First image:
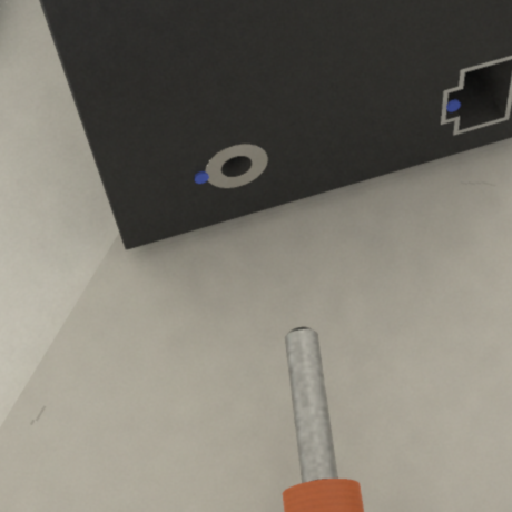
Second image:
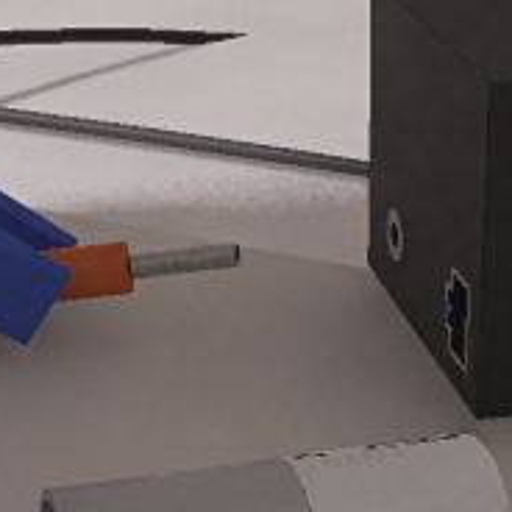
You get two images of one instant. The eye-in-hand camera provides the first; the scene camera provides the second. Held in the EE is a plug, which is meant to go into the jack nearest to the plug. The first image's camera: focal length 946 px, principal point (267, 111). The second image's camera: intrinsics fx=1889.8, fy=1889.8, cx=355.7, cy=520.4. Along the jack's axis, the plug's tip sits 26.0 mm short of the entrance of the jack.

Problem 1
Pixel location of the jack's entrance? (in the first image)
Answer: (236, 166)

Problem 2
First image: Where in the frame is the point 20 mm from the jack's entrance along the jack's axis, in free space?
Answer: (280, 287)

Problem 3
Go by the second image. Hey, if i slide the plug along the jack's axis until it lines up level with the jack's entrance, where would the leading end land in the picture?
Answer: (395, 241)

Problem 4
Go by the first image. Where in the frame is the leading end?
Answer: (300, 331)

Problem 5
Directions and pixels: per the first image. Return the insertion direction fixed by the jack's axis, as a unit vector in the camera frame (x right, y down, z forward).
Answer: [-0.29, -0.70, 0.65]

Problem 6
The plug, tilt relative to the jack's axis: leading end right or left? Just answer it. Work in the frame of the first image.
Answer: right

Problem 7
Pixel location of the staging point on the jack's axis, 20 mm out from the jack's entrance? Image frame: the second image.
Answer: (275, 244)

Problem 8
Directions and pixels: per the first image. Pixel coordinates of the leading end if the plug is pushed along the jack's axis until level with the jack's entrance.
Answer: (241, 168)

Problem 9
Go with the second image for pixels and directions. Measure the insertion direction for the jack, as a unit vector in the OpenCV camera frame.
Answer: [0.97, -0.11, 0.22]

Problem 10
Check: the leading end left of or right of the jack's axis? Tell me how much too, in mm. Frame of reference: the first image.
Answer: right, 0.5 mm

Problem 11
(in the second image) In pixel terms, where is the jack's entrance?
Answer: (394, 235)

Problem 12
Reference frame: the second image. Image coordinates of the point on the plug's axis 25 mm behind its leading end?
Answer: (85, 272)

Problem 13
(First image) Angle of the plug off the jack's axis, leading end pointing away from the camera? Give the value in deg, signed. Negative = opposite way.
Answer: -5

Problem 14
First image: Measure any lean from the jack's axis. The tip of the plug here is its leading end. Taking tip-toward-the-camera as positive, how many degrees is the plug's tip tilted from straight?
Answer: 5 degrees

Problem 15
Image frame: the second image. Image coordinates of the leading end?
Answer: (239, 254)

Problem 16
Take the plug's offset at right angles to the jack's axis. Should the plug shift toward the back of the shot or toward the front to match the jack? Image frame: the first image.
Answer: Toward the front

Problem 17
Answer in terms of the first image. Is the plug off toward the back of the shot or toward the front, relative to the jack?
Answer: Toward the back

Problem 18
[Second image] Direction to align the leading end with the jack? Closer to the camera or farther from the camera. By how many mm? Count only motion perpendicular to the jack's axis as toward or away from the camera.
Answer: farther, 0.3 mm
